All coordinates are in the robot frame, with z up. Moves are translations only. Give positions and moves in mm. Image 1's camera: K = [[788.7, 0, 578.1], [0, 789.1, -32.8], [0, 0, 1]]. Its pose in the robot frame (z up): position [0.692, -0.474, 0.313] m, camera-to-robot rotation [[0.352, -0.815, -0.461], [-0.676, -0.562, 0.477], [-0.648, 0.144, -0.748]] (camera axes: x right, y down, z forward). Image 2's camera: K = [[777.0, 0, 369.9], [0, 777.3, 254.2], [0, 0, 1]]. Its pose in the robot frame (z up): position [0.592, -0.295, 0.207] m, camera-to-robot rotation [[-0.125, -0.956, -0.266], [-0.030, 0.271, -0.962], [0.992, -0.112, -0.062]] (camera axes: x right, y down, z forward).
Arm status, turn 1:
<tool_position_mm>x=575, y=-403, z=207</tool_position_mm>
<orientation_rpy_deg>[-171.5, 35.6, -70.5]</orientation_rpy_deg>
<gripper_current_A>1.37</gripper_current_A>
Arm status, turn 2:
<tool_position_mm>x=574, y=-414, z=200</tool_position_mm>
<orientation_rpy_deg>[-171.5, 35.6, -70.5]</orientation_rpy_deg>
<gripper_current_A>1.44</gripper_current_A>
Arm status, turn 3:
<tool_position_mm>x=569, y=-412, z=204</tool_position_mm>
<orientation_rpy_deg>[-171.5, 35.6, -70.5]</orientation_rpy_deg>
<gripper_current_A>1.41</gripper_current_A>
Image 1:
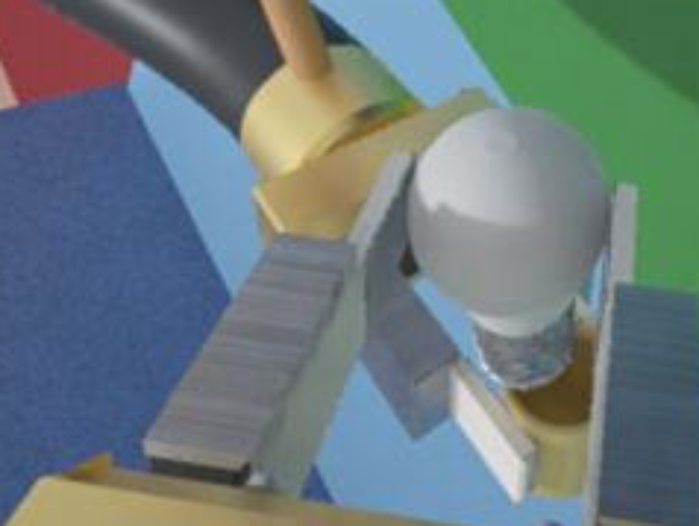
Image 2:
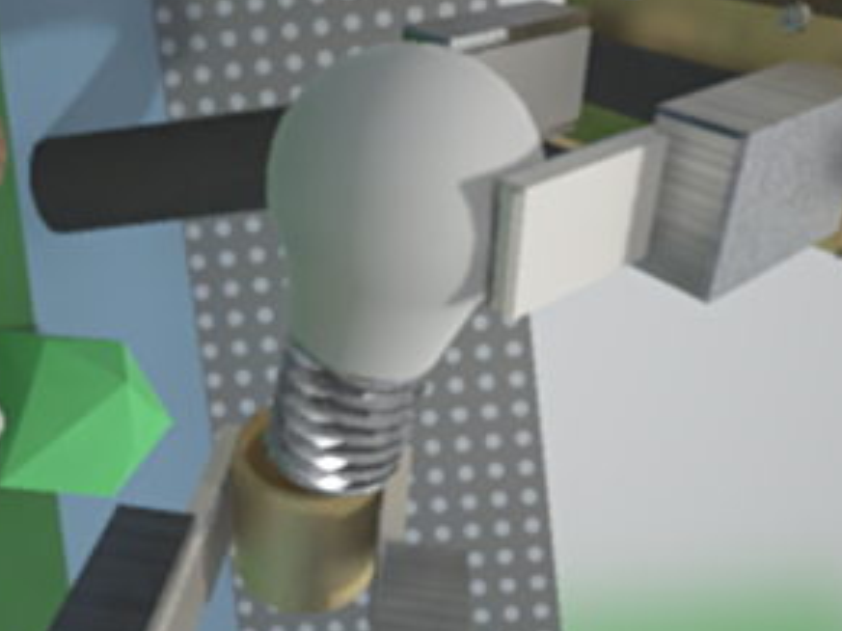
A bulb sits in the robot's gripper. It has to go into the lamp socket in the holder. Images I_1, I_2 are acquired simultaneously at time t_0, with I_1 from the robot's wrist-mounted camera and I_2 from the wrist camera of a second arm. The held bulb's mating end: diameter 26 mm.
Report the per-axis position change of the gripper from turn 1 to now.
x=-6, y=-9, z=-3
